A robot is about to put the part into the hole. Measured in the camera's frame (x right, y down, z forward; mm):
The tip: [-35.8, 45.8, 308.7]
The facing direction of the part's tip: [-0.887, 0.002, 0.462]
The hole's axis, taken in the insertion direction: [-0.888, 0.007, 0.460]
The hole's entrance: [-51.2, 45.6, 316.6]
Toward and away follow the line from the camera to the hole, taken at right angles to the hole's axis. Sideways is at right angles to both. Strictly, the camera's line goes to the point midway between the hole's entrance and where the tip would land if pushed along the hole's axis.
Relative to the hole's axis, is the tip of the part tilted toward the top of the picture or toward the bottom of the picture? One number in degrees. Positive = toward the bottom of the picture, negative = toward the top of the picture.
0

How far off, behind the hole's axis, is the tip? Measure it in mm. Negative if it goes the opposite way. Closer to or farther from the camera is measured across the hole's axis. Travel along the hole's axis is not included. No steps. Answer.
0

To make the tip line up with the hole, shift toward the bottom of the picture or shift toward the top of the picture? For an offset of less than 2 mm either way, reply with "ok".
ok
